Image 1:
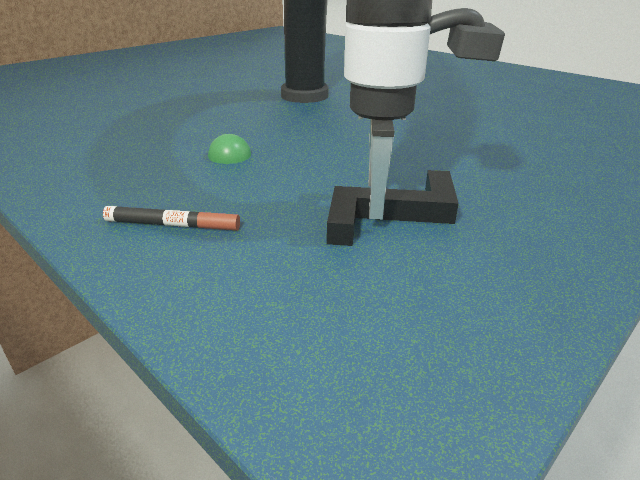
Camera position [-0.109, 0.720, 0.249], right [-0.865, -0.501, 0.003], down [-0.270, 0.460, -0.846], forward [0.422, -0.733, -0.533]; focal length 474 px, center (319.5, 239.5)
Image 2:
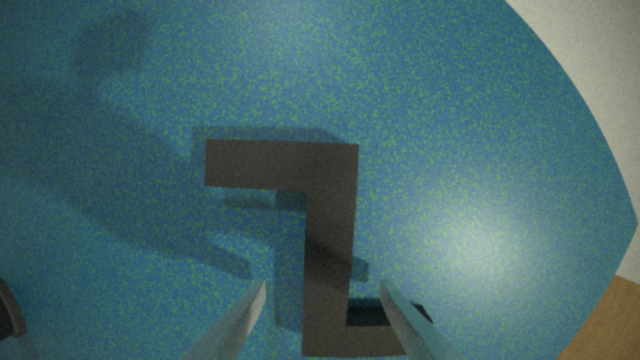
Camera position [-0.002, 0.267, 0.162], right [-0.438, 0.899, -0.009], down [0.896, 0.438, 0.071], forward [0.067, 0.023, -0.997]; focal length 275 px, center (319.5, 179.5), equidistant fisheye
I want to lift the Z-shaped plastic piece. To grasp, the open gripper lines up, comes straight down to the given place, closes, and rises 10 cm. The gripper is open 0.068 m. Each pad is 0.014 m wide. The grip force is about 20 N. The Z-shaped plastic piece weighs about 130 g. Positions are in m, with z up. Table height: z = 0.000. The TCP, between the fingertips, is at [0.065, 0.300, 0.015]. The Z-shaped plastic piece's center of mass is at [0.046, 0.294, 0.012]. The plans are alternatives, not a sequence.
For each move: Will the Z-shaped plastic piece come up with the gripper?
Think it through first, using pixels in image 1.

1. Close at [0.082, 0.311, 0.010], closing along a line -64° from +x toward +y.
Open fingertips: [355, 220] and [356, 190]
Their height above the table: 0.010 m
Way in: a finger hits the Z-shaped plastic piece at [350, 208].
Answer: No

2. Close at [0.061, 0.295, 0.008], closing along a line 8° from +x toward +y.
Open fingertips: [350, 199] and [411, 210]
Their height above the table: 0.008 m
Way in: a finger hits the Z-shaped plastic piece at [343, 188].
Answer: No
